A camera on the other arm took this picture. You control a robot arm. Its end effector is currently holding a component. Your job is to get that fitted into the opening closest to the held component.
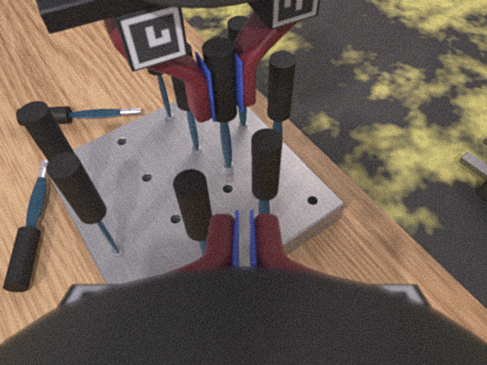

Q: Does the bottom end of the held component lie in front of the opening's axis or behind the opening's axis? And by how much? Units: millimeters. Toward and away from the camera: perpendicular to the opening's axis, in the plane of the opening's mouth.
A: 2.8 mm in front
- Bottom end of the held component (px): (229,179)
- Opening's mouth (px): (227,188)
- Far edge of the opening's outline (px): (227,184)
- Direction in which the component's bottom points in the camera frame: [0.02, 0.57, 0.82]
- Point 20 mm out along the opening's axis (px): (225,164)
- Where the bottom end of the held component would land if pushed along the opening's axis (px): (230,193)
